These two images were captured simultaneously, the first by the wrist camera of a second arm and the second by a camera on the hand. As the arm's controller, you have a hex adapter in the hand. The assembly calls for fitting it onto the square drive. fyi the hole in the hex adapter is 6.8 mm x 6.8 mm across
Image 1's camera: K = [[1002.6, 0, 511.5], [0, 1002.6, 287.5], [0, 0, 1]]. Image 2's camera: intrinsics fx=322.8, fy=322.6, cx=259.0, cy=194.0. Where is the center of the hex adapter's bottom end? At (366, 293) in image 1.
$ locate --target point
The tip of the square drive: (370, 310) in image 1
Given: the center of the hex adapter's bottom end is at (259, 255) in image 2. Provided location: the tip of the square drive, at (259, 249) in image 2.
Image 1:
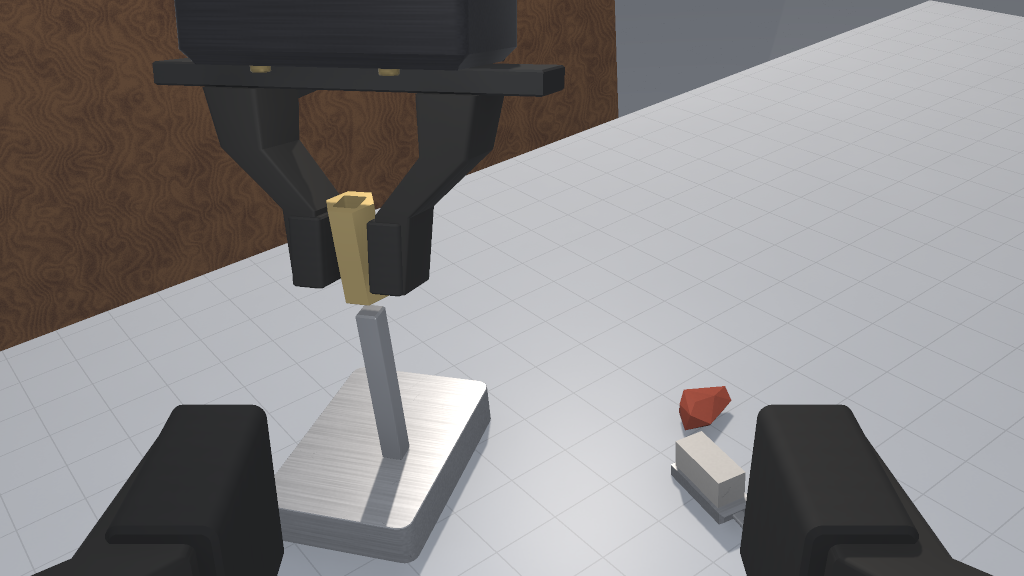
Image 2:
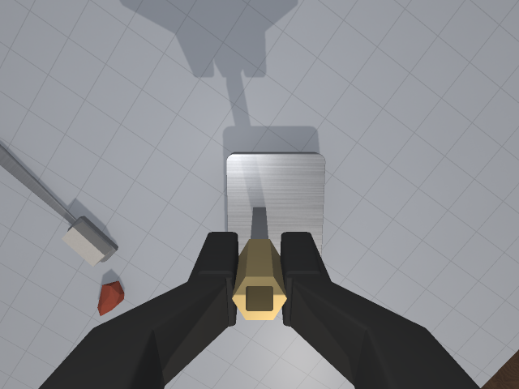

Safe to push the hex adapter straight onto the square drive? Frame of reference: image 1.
Yes. It's lined up and straight, so push it straight on.
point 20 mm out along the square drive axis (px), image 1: (357, 245)
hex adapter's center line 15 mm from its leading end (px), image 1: (357, 244)
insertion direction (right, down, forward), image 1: [0.08, 0.86, 0.51]
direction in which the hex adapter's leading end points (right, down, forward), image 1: [0.08, 0.86, 0.51]
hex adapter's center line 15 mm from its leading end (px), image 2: (259, 276)
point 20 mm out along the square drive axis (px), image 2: (259, 275)
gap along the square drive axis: 5.2 mm
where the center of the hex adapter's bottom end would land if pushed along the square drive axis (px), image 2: (259, 249)
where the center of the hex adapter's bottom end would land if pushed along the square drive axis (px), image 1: (370, 310)
